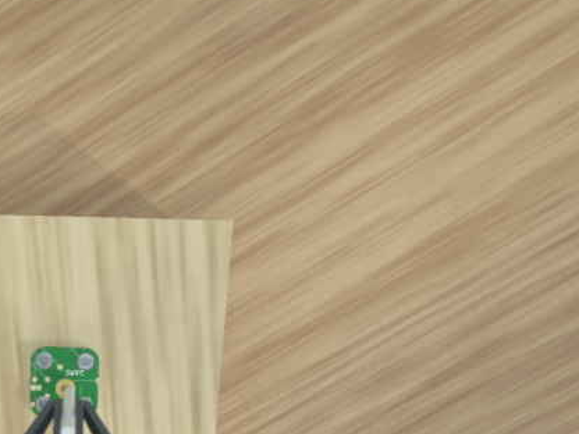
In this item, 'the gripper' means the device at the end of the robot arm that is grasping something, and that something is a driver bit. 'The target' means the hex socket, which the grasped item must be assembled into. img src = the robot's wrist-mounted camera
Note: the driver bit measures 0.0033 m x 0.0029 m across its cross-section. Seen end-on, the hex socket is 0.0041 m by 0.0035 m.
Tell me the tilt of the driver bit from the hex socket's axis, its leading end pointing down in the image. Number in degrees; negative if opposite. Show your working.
Leading end at [69, 390]
50 mm back along its center line: [68, 415]
If it were straight, that would be at [69, 413]
The difference has a component of 1.5 px down in the image
At about 3.81 px/mm, that's 1.5 / 3.81 = 0.4 mm
Its tail end leans asin(0.4 / 50) = 0° that way
Answer: 0
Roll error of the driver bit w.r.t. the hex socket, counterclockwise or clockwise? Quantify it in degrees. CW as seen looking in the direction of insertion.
Unclear from this view: somewhere between 30° clockwise and 9° counterclockwise. I'd look again from closer, or from another side.
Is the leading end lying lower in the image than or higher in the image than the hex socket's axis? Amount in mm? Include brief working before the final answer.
Leading end at [69, 390], hex socket at [65, 389]
Gap along the axis ≈ 20.8 mm
Pushed straight in, it lands at [69, 383]
Its miss has a component of 5.3 px up in the image
Scale that way ≈ 2.53 px/mm
Offset = 5.3 / 2.53 = 2.1 mm
Answer: 2.1 mm higher
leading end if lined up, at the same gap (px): [64, 396]
